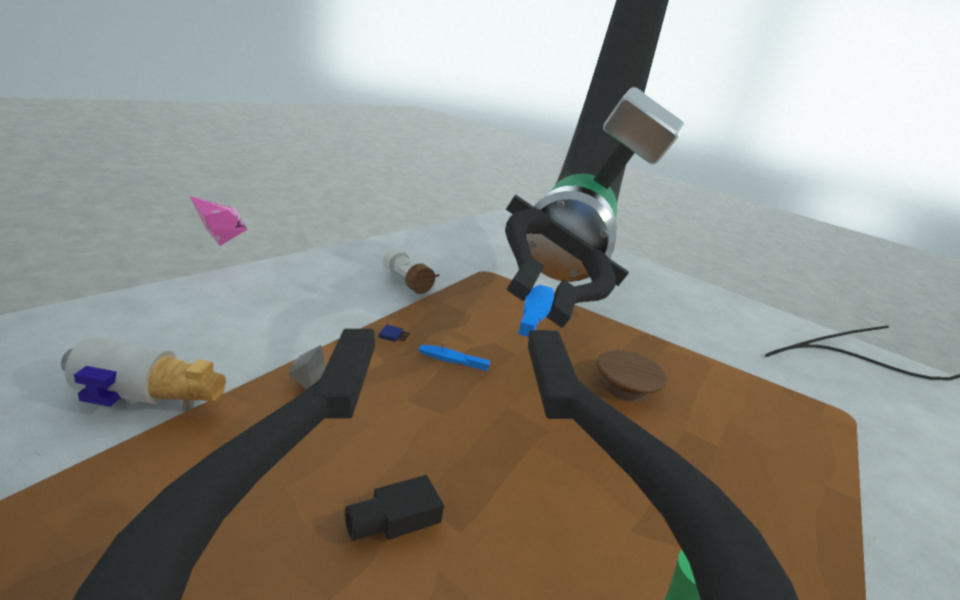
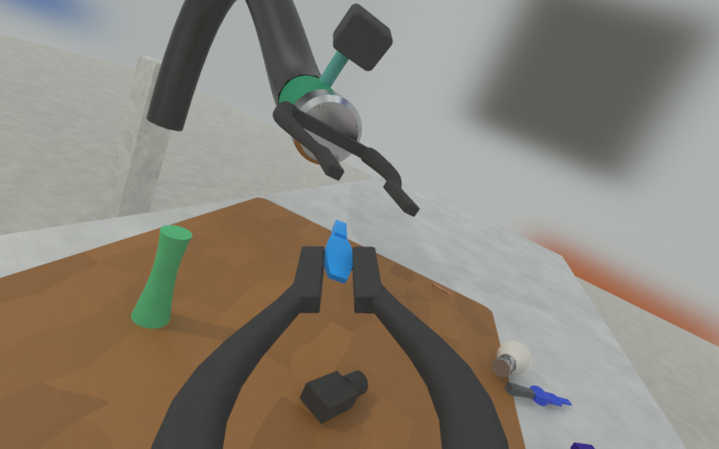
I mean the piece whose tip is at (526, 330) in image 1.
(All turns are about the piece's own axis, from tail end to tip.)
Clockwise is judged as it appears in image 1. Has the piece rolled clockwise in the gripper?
no
